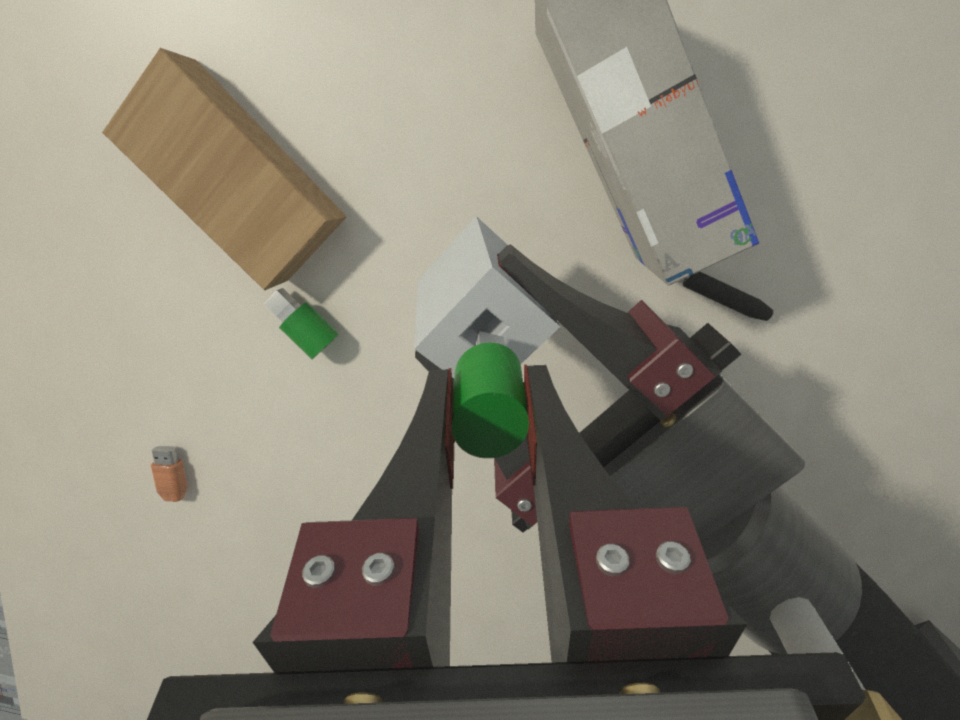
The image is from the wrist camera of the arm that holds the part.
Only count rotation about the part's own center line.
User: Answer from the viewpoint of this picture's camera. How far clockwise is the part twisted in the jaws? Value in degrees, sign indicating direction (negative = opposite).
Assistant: +17
